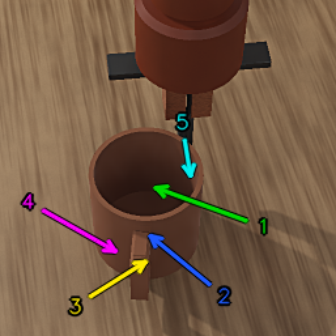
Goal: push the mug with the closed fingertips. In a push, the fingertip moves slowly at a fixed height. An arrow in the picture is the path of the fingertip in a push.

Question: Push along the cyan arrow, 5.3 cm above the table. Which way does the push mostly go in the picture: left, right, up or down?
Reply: down

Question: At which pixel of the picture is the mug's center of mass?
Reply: (145, 216)

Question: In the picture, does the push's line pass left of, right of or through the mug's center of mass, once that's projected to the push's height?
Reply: Right of it

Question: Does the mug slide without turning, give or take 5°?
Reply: No.
